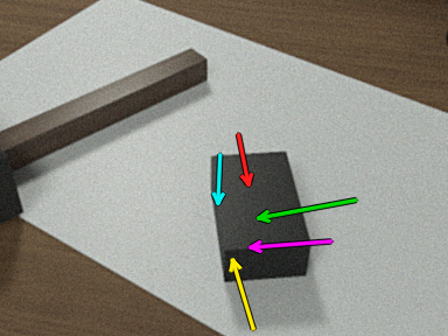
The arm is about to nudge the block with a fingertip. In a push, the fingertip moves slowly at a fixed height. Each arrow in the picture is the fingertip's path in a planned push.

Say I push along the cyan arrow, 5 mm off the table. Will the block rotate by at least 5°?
Yes
